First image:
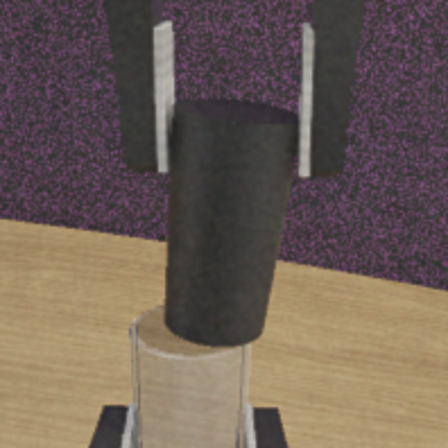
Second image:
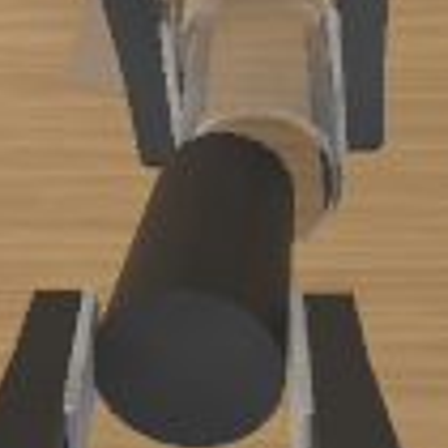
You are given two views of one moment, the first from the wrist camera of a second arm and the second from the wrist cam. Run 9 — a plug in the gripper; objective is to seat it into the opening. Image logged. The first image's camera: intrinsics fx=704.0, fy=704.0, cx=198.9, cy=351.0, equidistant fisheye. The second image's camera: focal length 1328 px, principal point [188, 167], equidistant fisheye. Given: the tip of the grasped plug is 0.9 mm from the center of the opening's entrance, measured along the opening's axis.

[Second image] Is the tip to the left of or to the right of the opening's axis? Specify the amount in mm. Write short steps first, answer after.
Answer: Tip at [225, 194], opening at [257, 185]
Gap along the axis ≈ 0.9 mm
Pushed straight in, it lands at [225, 191]
Its miss has a component of 31.8 px left
Scale that way ≈ 7.13 px/mm
Offset = 31.8 / 7.13 = 4.5 mm
Answer: left, 4.5 mm
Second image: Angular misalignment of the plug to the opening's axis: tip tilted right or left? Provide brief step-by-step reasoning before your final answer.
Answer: Tip at [225, 194]
30 mm back along its center line: [199, 315]
If it were straight, that would be at [219, 316]
The difference has a component of 19.9 px left
At about 8.3 px/mm, that's 19.9 / 8.3 = 2.4 mm
Its rear end leans asin(2.4 / 30) = 5° that way, so its tip points right
Answer: right
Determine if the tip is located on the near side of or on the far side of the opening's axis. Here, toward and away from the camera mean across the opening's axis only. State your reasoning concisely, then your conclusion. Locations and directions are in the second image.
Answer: The second image: tip at [225, 194], opening at [257, 185]
The first image: tip at [214, 322], opening at [190, 327]
Let g be the gap along the axis, d the offset away from the second image's camera, and s the offset to the right in the second image
s ≈ -4.5 mm
In the second image it looks 1.3 mm out along the axis: 0.49 g + 0.87 d + 0.02 s = 1.3
In the first image it looks 1.1 mm out along the axis: 0.89 g + 0.46 d + 0.06 s = 1.1
Solving: g = 1.0 mm, d = 1.0 mm
Answer: far side
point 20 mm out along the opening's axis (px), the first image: [191, 230]
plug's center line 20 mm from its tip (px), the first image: [225, 225]
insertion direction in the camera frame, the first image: [-0.01, 0.87, 0.49]
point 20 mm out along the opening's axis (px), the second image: [257, 261]
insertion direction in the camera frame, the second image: [0.05, -0.47, 0.88]
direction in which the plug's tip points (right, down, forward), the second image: [0.13, -0.47, 0.87]
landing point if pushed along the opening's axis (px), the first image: [213, 326]
